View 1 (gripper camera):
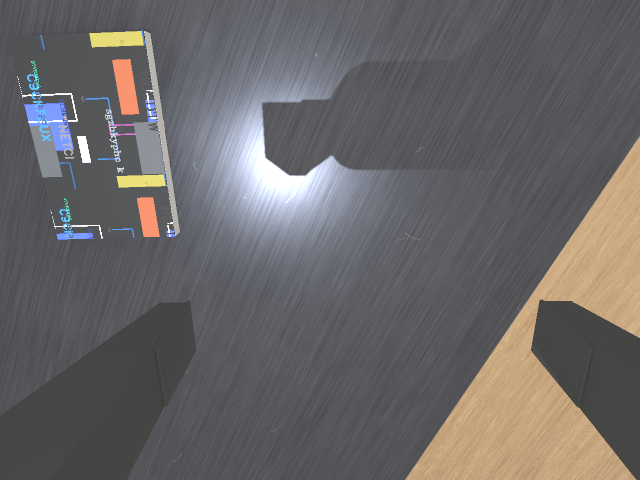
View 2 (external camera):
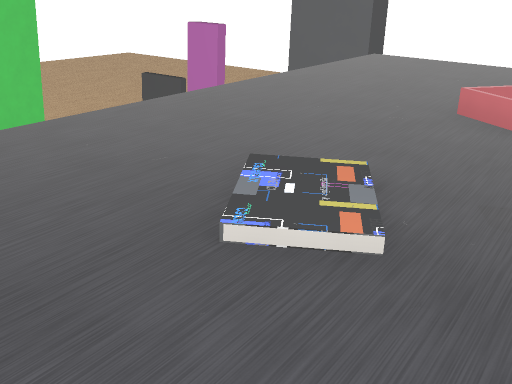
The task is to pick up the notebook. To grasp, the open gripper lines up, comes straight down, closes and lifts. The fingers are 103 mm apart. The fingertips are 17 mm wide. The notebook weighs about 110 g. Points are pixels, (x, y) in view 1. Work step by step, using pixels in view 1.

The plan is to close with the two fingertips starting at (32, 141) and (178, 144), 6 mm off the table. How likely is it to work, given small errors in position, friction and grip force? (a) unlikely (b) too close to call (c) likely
Way in: clear.
The fingers overlap it by 5 mm from their tips.
Width at the pads: 88 mm
Once gripped, the pads press on it head-on.
Weight: about 110 g
Center of mass: (101, 142), 0 mm horizontally from the middle of where it's gripped
The pads can hold that.
Answer: c
